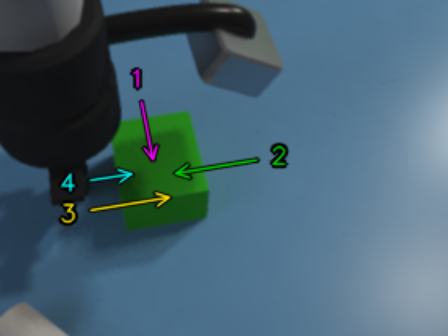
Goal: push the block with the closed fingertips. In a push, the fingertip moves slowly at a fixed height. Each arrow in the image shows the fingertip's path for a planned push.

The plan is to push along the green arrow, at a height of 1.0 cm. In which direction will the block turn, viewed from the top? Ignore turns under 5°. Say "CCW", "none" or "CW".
none
